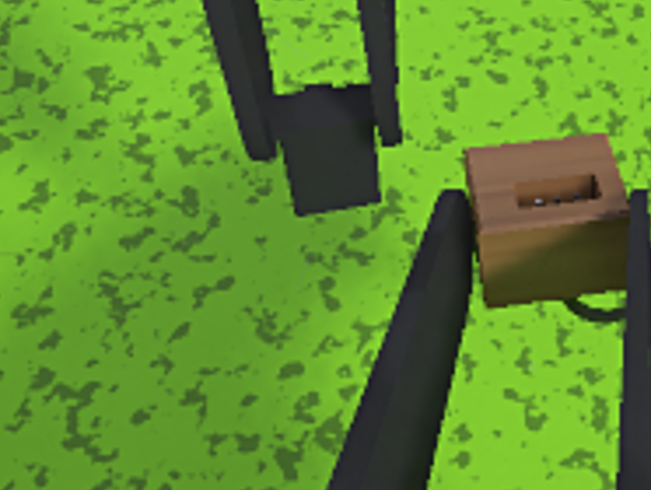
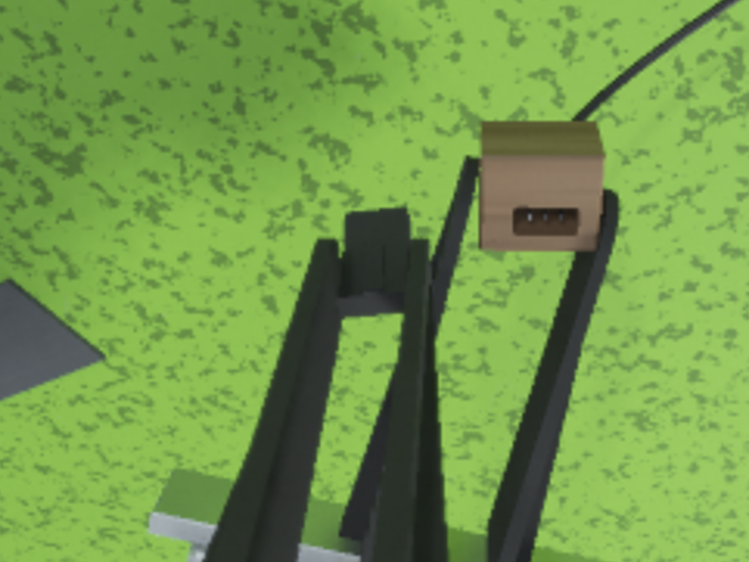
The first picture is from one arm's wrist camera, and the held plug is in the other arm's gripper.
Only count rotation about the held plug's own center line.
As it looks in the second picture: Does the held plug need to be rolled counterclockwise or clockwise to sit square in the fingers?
Clockwise

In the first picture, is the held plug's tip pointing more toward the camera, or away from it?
Away

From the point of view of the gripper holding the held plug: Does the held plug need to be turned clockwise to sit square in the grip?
Yes

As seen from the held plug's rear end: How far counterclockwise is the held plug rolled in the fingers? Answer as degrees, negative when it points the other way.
6

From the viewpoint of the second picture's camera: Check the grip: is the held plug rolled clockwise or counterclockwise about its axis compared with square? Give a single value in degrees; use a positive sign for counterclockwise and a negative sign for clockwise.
6
